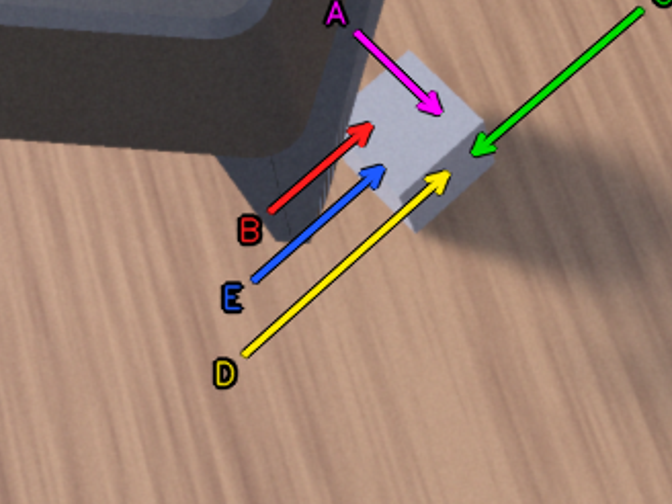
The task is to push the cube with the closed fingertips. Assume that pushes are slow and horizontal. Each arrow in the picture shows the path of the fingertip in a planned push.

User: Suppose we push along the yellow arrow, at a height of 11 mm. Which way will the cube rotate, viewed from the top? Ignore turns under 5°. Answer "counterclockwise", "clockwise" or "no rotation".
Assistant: counterclockwise
